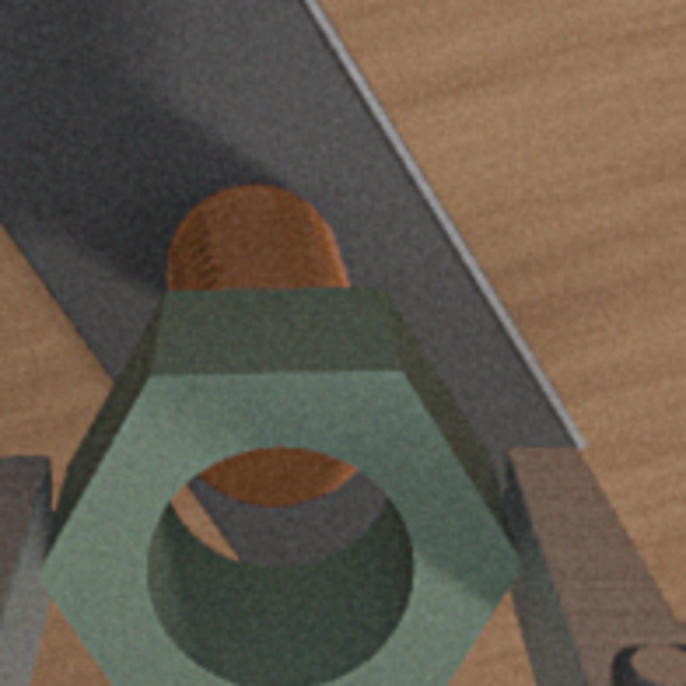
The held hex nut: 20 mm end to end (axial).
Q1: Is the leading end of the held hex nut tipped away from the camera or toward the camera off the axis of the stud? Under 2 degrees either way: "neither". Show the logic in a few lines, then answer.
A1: Leading end at (279, 461)
20 mm back along its center line: (280, 568)
If it were straight, that would be at (298, 579)
The difference has a component of 13.2 px toward the camera
At about 9.53 px/mm, that's 13.2 / 9.53 = 1.4 mm
Its tail end leans asin(1.4 / 20) = 4° that way, so its leading end points away from the camera
=> Away
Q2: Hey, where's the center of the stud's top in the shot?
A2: (279, 417)
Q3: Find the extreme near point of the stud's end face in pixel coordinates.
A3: (264, 329)
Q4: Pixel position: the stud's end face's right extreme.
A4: (376, 400)
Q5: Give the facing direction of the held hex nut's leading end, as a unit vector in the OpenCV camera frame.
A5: [-0.01, -0.19, 0.98]
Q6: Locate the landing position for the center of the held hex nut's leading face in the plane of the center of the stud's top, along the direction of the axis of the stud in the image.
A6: (271, 418)
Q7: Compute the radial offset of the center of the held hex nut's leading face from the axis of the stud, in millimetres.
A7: 0.9 mm
